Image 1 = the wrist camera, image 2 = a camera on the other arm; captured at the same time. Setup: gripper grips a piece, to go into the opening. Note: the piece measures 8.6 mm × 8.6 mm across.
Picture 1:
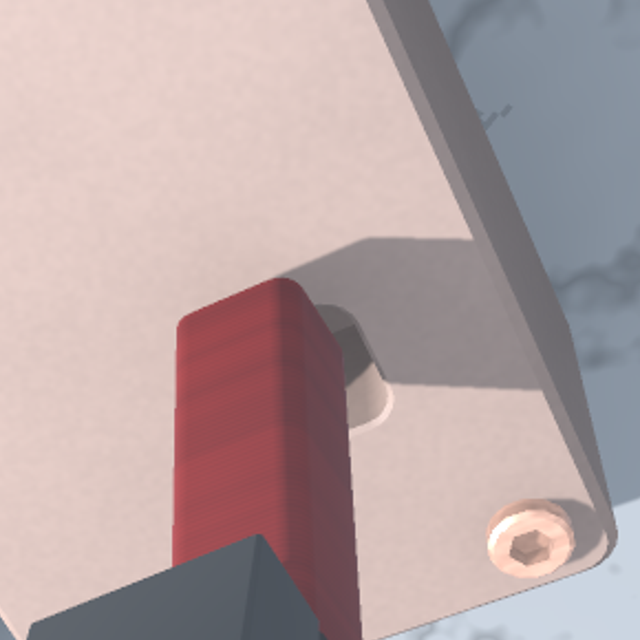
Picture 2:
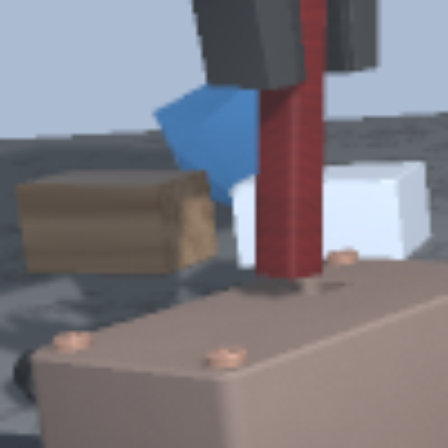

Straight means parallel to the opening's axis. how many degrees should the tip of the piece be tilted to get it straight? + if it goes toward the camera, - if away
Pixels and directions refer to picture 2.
-3°
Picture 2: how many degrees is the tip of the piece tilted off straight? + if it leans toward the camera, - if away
+3°
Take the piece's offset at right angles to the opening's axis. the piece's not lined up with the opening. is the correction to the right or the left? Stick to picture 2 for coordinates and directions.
to the right
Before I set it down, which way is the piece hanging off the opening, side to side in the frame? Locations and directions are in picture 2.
Left
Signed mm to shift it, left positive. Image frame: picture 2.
-4.1 mm
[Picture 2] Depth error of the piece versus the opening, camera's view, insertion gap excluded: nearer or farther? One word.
nearer
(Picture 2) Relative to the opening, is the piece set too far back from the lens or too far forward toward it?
Too far forward toward the lens, 4.6 mm.
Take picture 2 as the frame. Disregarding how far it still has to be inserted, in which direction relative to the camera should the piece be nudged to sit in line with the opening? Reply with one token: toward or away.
away
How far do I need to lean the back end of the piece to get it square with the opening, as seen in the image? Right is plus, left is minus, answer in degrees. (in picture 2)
-7°
